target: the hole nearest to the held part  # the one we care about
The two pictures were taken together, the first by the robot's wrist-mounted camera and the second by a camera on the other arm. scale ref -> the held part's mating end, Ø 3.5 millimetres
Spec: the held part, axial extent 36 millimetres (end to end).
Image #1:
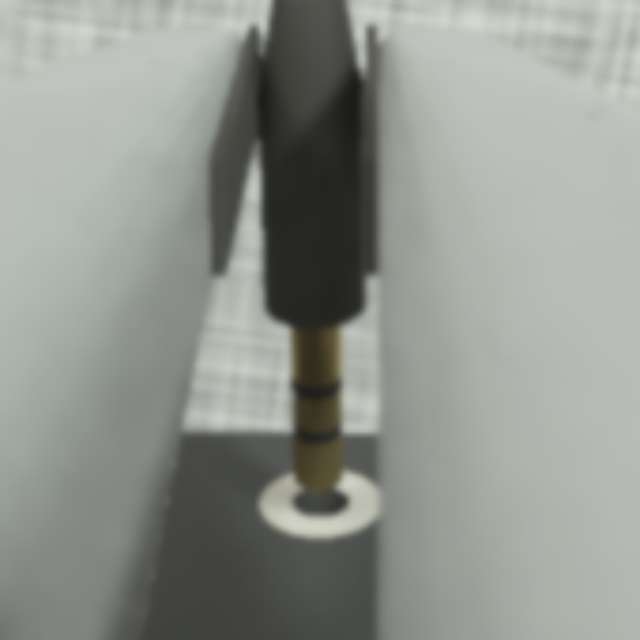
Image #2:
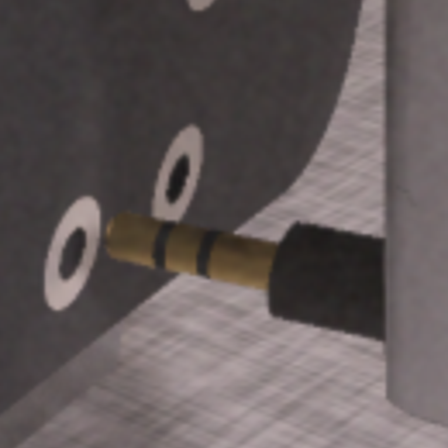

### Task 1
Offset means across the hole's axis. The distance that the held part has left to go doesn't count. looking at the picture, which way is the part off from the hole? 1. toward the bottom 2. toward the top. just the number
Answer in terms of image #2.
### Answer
2
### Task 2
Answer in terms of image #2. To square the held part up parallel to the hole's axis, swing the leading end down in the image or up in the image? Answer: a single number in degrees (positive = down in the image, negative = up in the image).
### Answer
-3.9
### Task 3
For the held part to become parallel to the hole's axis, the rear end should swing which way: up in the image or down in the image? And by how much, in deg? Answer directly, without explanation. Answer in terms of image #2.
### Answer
3.9° down
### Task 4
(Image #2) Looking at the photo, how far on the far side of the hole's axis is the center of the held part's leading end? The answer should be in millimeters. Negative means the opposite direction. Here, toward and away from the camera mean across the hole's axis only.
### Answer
-1.1
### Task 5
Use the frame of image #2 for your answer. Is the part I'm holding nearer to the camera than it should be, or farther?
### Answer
It's nearer than it should be.
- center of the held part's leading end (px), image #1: (318, 482)
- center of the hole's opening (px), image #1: (321, 502)
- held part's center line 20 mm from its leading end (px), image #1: (313, 222)
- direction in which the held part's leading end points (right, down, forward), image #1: [0.00, 0.94, 0.34]
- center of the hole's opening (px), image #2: (72, 253)
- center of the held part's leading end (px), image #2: (112, 233)
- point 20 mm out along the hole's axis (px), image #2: (315, 326)
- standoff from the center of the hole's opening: 3.1 mm
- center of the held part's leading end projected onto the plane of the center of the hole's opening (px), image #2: (75, 223)
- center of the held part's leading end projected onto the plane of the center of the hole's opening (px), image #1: (318, 521)
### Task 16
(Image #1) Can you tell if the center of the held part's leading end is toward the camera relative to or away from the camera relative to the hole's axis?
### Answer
toward
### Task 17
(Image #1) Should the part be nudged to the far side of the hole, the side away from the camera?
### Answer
Yes
